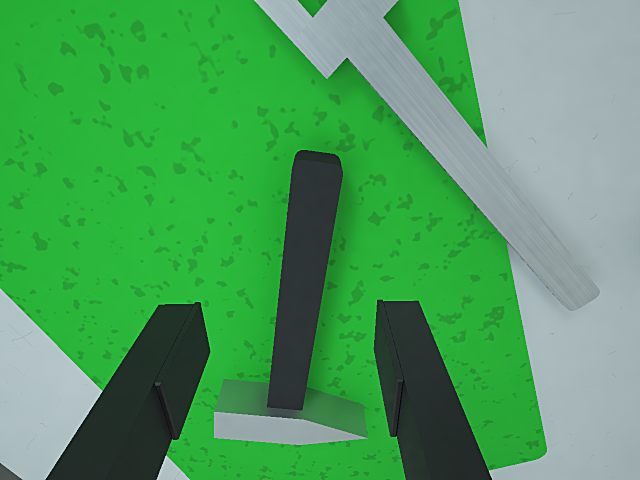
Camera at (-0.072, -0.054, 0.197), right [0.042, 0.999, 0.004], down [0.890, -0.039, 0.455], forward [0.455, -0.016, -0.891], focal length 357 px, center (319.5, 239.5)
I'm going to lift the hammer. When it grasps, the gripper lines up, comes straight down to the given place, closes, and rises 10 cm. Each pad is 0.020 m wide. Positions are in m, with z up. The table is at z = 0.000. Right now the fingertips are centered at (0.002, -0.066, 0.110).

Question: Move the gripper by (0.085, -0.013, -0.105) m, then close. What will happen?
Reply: It swings in the fingers, since they grip too far from its center of mass.
